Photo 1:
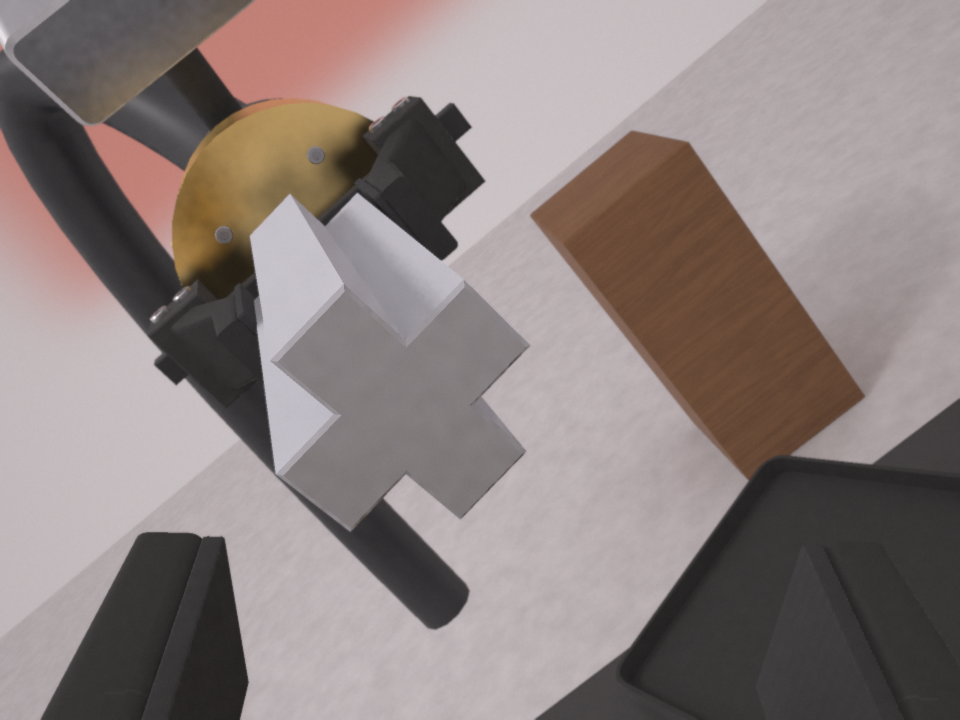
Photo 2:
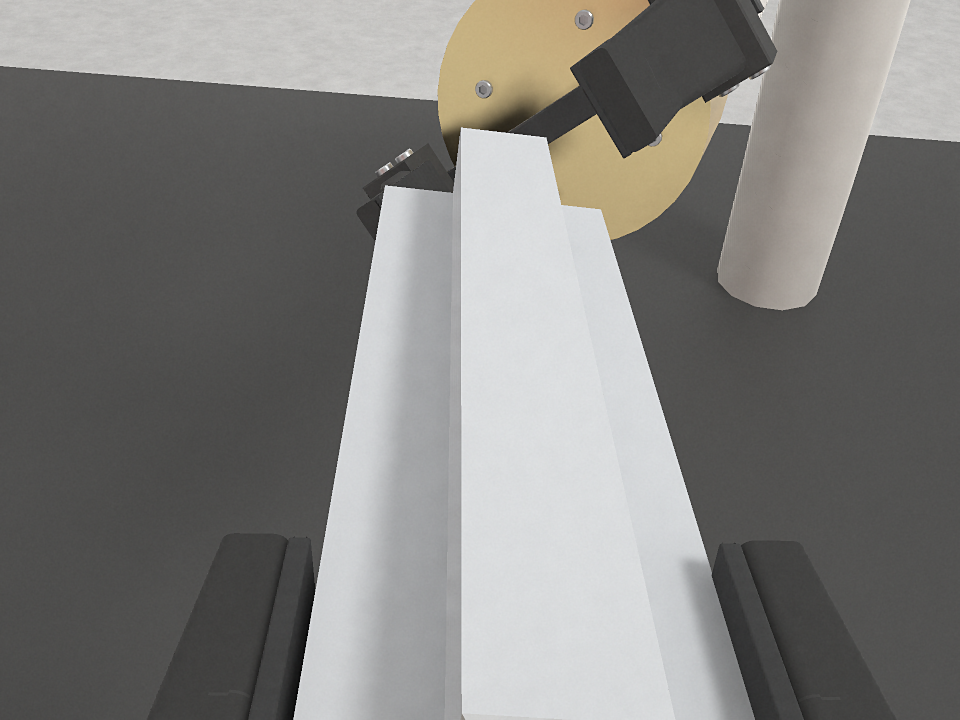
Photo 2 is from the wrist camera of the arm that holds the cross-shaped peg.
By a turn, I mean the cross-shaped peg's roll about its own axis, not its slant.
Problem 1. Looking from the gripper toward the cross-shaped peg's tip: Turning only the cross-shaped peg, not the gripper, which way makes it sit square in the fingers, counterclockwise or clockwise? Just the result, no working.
Counterclockwise
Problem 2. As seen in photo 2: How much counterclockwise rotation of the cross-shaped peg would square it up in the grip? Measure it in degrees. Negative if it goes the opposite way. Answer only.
5
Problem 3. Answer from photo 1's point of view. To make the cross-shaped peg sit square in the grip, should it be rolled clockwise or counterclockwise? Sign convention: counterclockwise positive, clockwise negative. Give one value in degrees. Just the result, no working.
-5
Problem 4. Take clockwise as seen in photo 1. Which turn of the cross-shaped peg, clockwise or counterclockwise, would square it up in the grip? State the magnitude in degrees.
Clockwise, 5 degrees
